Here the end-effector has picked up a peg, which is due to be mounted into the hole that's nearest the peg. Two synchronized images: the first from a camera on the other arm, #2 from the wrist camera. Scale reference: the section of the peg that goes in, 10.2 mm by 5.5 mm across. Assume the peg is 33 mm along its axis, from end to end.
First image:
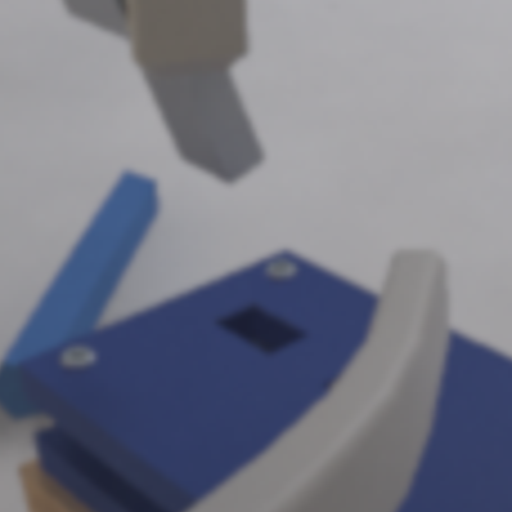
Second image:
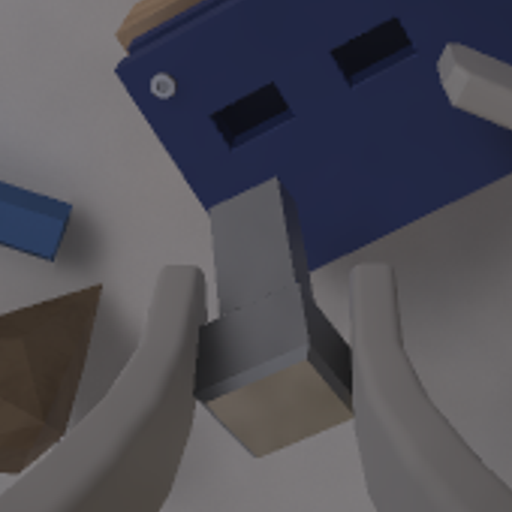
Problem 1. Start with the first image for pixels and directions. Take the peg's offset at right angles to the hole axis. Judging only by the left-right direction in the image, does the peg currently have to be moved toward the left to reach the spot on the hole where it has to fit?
No
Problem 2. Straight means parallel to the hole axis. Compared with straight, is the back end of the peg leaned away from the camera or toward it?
Toward the camera
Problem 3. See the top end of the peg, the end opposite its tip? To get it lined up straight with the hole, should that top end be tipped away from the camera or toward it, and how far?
Away from the camera, 12 degrees.
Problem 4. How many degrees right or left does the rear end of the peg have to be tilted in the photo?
16° right.
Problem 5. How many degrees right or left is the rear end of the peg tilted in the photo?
16° left.
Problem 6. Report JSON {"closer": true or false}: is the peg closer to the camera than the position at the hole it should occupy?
{"closer": true}
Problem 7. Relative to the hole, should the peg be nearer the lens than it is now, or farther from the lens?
Farther
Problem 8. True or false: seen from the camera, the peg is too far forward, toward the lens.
True
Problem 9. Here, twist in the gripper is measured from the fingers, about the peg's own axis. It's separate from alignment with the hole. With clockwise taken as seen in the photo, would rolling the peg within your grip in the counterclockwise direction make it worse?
Yes
